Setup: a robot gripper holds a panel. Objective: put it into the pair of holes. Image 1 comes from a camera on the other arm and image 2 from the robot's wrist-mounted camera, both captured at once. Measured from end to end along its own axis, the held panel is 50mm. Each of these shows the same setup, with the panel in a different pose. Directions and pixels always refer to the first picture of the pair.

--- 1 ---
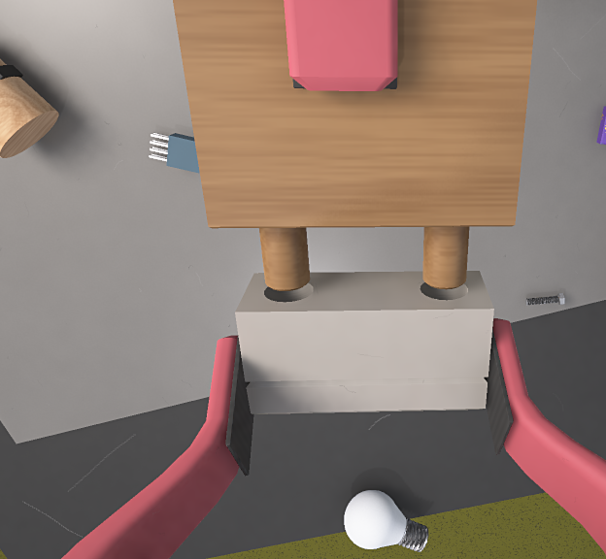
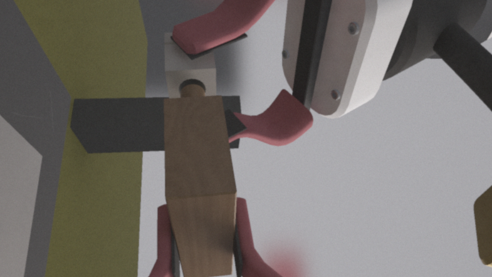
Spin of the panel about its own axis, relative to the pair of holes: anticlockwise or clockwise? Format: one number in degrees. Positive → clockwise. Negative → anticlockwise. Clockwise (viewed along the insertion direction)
0
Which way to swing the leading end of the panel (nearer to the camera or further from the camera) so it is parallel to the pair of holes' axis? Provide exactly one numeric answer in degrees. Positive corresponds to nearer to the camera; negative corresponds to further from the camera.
0
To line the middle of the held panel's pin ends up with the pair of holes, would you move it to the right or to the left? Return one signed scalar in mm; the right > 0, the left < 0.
0
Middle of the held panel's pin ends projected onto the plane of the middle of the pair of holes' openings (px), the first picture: (367, 289)

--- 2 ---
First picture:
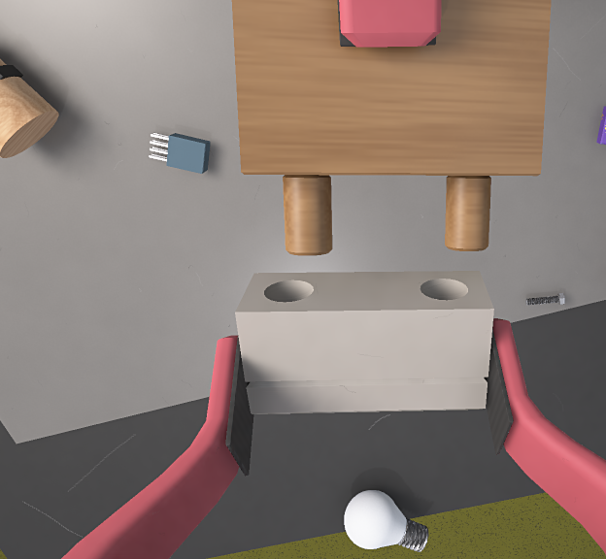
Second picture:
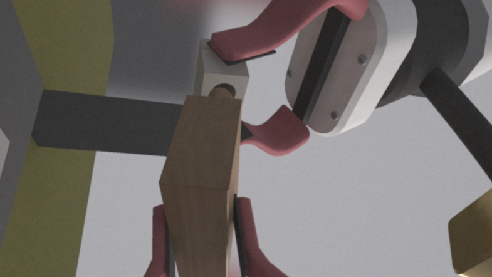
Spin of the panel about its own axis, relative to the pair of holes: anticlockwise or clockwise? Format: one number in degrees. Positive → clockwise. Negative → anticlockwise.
-10
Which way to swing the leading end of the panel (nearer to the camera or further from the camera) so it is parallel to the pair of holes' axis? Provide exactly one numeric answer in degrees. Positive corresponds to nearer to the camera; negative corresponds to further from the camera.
-13
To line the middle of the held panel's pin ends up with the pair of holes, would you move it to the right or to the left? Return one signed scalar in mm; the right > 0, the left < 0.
-5
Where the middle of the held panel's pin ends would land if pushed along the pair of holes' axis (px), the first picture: (390, 289)

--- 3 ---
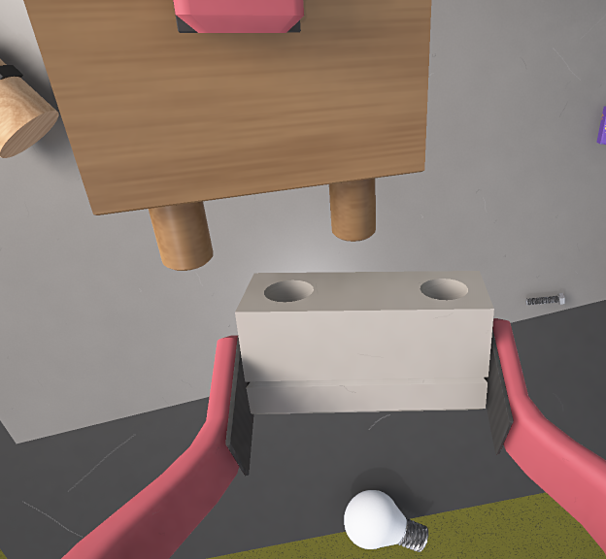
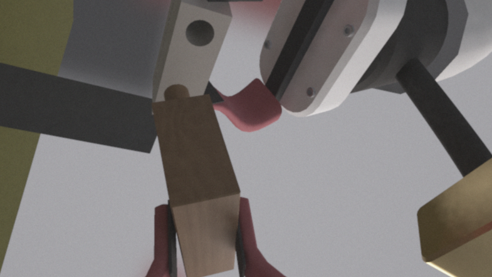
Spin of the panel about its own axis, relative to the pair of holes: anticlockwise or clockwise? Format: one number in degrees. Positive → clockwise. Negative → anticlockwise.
-19
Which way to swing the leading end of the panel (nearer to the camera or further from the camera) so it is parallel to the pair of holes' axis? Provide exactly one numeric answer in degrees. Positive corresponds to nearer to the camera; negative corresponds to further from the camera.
8
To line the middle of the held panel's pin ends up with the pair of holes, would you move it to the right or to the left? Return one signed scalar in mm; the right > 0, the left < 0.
16
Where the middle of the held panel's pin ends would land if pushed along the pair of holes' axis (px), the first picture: (280, 292)

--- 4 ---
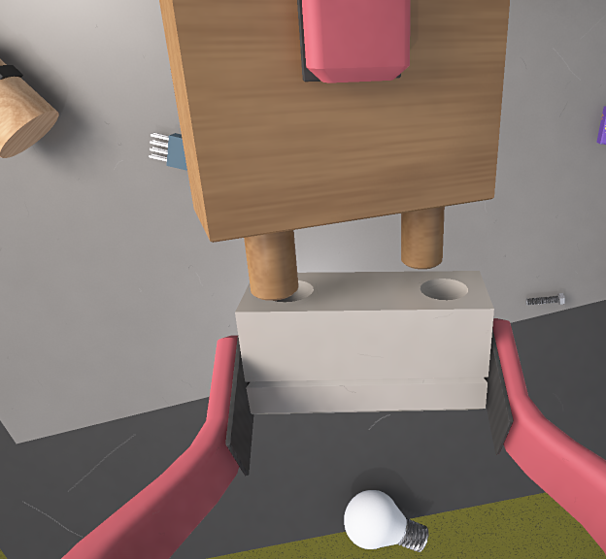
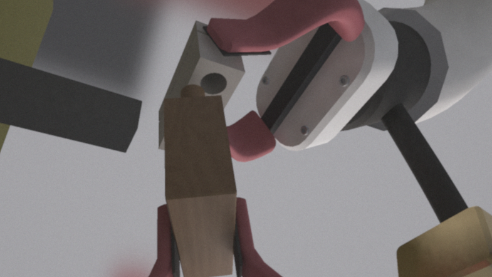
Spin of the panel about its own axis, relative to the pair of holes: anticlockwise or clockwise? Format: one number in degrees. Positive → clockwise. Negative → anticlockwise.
-25
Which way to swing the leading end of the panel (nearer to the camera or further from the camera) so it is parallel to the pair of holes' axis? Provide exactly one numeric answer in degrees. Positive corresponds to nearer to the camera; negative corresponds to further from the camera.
0
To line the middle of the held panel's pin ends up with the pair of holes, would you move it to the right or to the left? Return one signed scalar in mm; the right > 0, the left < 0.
3
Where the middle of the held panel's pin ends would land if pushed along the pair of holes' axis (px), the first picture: (353, 289)

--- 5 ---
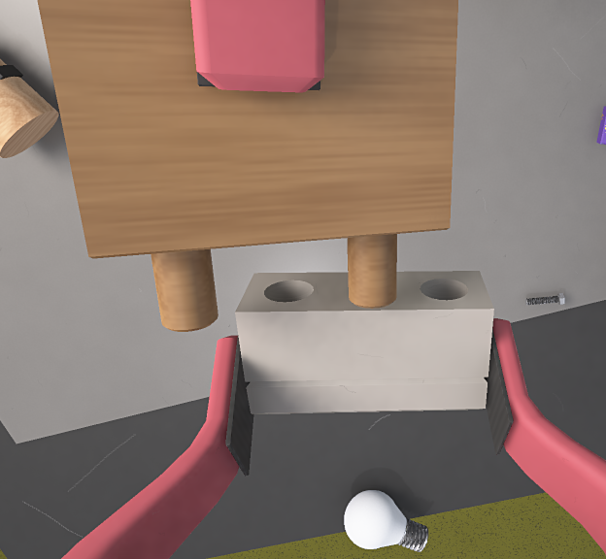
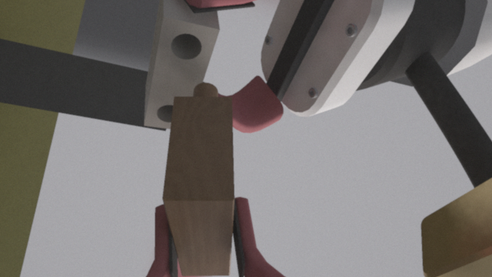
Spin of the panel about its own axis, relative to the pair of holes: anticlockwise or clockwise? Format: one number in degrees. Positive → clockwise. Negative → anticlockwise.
-16
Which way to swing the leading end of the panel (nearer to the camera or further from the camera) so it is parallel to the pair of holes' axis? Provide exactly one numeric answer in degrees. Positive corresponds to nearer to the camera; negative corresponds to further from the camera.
-5
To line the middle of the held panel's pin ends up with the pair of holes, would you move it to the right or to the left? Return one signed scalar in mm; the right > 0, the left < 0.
14
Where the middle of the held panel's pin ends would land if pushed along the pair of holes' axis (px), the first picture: (288, 326)

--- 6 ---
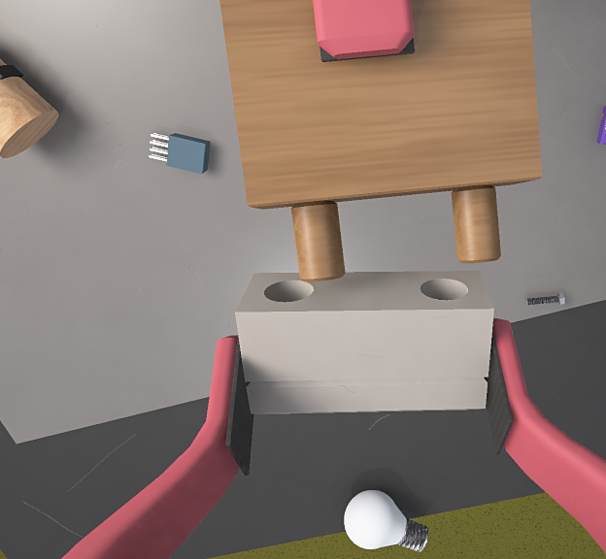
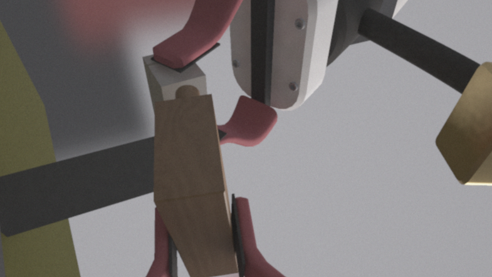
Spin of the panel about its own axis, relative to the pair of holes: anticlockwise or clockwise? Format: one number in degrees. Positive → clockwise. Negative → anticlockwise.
-6
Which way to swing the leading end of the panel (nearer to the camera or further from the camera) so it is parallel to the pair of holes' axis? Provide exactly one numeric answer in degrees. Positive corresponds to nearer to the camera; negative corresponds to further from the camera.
-19
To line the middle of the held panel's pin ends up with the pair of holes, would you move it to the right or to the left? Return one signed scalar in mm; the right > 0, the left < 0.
-7
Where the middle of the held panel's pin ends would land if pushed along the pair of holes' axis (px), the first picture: (402, 290)
